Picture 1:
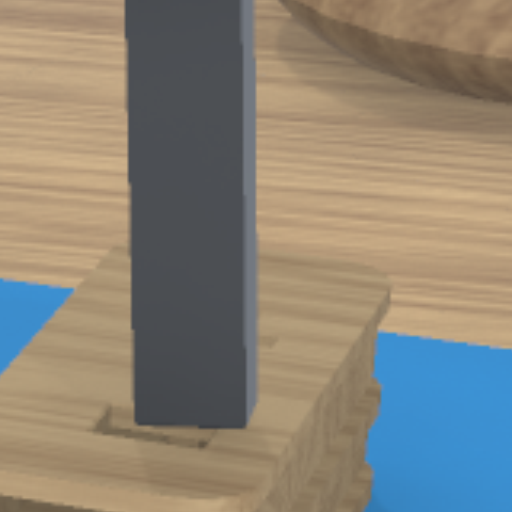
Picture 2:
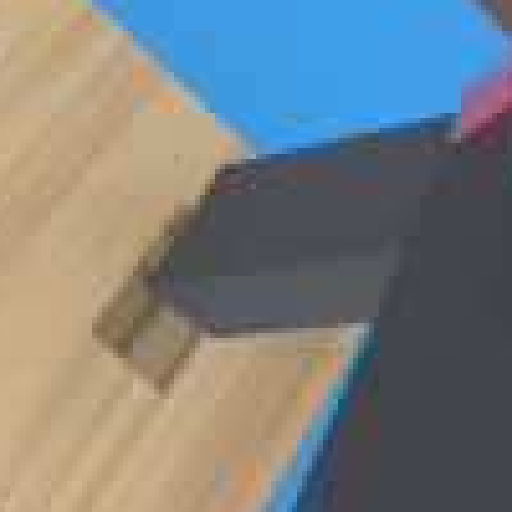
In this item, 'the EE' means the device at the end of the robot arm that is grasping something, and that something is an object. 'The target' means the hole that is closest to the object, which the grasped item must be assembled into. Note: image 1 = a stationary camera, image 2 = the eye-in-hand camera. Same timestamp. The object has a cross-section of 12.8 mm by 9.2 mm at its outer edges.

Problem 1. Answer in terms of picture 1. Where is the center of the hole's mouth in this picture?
(156, 425)
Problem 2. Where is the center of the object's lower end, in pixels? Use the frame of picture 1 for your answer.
(196, 415)
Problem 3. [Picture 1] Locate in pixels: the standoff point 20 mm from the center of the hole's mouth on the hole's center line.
(167, 261)
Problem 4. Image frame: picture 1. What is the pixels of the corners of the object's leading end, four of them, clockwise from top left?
(151, 401), (253, 404), (242, 429), (138, 425)
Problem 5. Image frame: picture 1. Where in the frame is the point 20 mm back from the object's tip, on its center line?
(193, 249)
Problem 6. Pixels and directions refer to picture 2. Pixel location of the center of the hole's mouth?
(175, 296)
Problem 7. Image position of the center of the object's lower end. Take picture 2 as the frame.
(215, 250)
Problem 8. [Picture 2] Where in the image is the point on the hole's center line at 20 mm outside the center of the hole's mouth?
(296, 263)
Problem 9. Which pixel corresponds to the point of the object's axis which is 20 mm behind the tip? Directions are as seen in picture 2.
(326, 231)
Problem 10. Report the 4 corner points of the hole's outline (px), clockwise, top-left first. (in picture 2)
(183, 206), (249, 265), (166, 391), (93, 330)
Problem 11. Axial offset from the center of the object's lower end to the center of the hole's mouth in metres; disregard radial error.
0.0020 m
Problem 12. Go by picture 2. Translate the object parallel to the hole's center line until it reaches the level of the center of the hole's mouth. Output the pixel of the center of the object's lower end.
(204, 253)
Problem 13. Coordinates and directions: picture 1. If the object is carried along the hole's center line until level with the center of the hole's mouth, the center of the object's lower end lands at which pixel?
(195, 430)
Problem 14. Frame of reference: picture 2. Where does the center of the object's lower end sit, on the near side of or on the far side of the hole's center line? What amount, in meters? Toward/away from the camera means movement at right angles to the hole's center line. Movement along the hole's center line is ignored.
far side, 0.0034 m
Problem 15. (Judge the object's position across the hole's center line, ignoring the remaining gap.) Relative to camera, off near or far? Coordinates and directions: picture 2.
Far
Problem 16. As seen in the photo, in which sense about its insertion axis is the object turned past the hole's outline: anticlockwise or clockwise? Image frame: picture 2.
anticlockwise
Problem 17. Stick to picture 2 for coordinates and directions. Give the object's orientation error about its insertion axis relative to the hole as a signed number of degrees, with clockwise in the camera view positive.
-5°
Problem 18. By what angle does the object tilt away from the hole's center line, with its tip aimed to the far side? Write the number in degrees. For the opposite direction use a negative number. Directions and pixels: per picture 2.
3
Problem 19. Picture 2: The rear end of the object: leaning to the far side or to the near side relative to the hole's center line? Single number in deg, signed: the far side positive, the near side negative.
-3
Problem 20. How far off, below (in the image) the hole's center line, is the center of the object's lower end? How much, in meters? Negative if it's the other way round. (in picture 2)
-0.0031
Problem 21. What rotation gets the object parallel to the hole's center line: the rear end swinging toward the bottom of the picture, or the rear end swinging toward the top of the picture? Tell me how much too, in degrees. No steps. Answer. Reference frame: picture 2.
up, 3 deg
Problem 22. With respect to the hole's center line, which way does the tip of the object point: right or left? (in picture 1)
right
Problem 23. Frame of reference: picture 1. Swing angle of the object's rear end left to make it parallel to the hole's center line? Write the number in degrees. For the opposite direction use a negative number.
-5
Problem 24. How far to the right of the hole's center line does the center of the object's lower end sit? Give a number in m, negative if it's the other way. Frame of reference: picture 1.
0.0045
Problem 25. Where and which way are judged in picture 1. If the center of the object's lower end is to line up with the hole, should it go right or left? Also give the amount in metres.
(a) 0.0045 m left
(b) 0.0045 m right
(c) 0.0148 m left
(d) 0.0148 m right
a
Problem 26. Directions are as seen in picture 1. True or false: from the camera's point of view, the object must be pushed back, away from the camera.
True
